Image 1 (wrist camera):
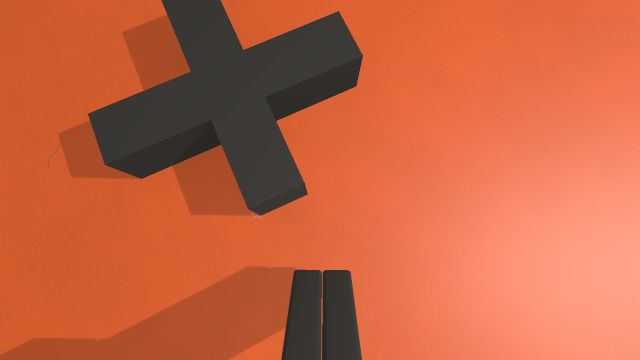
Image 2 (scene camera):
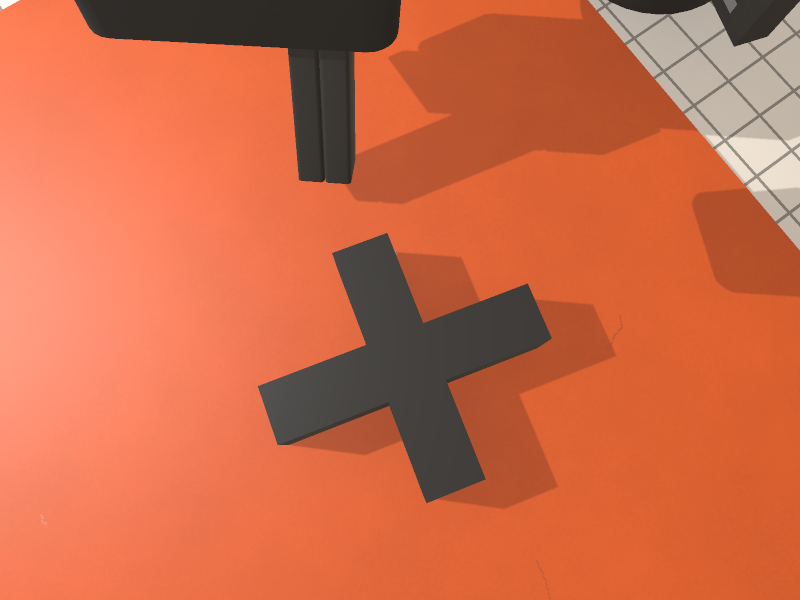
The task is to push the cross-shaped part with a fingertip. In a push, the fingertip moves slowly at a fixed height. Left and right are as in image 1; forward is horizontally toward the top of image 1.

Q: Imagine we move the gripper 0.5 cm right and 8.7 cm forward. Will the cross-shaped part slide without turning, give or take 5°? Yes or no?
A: No
